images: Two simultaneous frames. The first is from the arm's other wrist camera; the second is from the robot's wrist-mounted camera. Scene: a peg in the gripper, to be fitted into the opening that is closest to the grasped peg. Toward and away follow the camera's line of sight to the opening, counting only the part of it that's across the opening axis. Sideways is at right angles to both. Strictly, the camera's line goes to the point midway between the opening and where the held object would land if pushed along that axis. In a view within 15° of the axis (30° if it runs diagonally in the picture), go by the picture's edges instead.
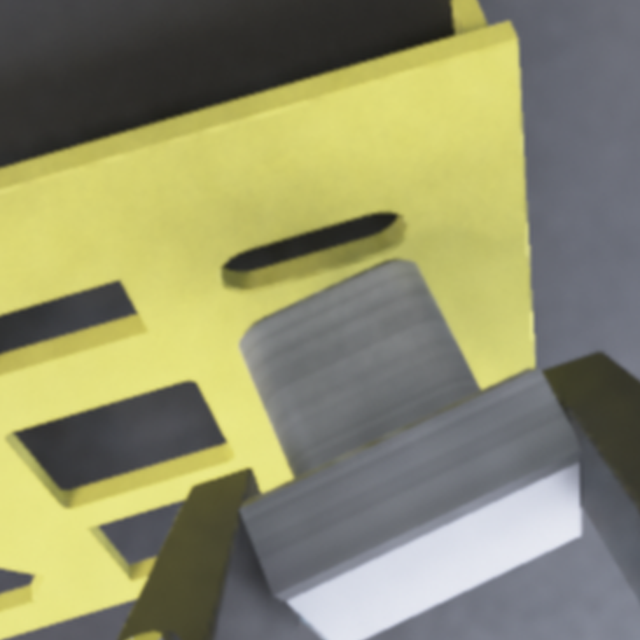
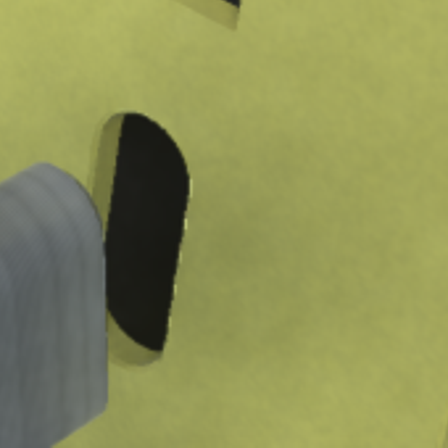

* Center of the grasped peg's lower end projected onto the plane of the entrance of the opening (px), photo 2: [139, 246]
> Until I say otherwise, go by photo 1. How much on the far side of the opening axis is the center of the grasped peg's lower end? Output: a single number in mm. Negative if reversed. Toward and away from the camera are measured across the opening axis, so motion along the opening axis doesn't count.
-1.3
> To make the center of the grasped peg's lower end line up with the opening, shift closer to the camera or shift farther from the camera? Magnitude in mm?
1.3 mm farther
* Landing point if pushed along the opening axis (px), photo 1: [310, 249]
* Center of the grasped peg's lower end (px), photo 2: [76, 285]
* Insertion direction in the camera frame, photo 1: [-0.25, -0.78, 0.57]
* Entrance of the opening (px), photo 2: [128, 243]
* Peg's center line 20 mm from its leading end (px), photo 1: [382, 423]
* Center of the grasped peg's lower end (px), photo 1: [325, 300]
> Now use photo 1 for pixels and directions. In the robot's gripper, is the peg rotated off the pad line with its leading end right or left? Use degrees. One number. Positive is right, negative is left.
-7
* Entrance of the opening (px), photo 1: [314, 253]
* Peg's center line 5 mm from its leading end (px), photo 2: [34, 310]
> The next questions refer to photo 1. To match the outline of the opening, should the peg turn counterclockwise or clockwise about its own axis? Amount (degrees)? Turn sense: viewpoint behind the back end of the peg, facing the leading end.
4 degrees clockwise
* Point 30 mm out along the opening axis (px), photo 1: [366, 432]
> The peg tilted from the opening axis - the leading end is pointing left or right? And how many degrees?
8 degrees left
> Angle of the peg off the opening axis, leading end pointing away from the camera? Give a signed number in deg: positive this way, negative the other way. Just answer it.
-7
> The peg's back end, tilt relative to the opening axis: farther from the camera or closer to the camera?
Farther
